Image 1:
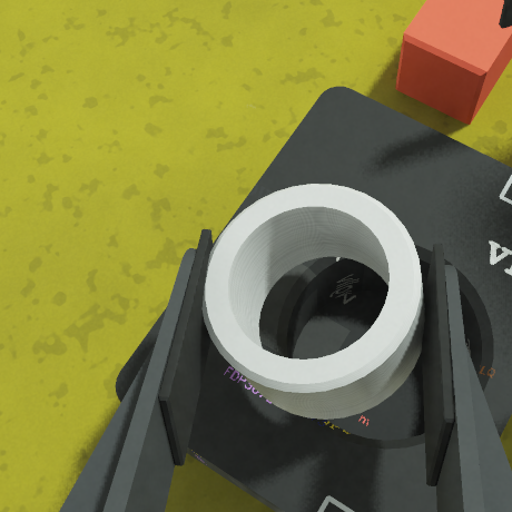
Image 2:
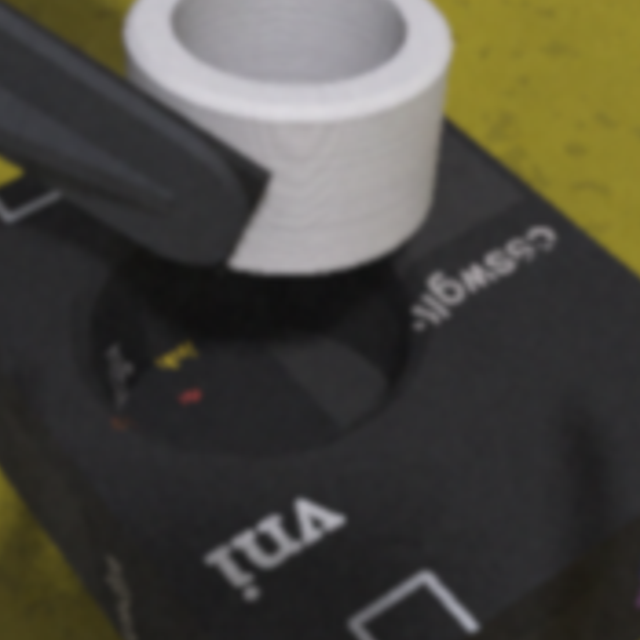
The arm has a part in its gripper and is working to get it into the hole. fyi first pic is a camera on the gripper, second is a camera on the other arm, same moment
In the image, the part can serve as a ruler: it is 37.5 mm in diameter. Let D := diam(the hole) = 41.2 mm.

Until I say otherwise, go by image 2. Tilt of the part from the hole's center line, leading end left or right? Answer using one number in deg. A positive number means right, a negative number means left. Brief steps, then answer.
Leading end at (281, 177)
20 mm back along its center line: (288, 38)
If it were straight, that would be at (275, 52)
The difference has a component of 14.1 px right
At about 8.7 px/mm, that's 14.1 / 8.7 = 1.6 mm
Its rear end leans asin(1.6 / 20) = 5° that way, so its leading end points left
Answer: -5
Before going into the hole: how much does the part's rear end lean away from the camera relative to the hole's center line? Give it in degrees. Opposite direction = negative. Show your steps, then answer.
If it were straight, the part would be seen about 46° from end-on
It's seen about 54° from end-on
Its rear end leans 54 - 46 = 8° away from the camera, so its leading end points toward the camera
Answer: 8
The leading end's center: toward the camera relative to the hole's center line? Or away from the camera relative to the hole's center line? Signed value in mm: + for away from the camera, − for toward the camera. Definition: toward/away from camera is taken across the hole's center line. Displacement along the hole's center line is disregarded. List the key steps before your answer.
Image 2: leading end at (281, 177), hole at (250, 313)
Image 1: leading end at (327, 321), hole at (384, 338)
Let g be the gap along the axis, d the offset away from image 2's camera, and s the offset to the right in image 2
s ≈ 4.8 mm
In image 2 it looks 16.5 mm out along the axis: 0.66 g + 0.75 d - 0.01 s = 16.5
In image 1 it looks 0.1 mm out along the axis: 0.3 g - 0.64 d + 0.71 s = 0.1
Solving: g = 12.5 mm, d = 11.0 mm
Answer: 11.0
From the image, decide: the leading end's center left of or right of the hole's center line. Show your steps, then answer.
Leading end at (281, 177), hole at (250, 313)
Gap along the axis ≈ 12.7 mm
Pushed straight in, it lands at (284, 247)
Its miss has a component of 37.6 px right
Scale that way ≈ 7.85 px/mm
Offset = 37.6 / 7.85 = 4.8 mm
Answer: Right
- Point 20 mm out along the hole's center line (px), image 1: (392, 306)
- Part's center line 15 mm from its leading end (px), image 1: (314, 294)
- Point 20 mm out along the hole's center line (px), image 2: (242, 200)
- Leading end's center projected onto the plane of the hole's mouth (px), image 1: (327, 340)
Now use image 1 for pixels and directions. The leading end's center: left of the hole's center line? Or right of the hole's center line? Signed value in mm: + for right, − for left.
-11.7
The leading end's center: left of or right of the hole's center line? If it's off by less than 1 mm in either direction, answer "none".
Left
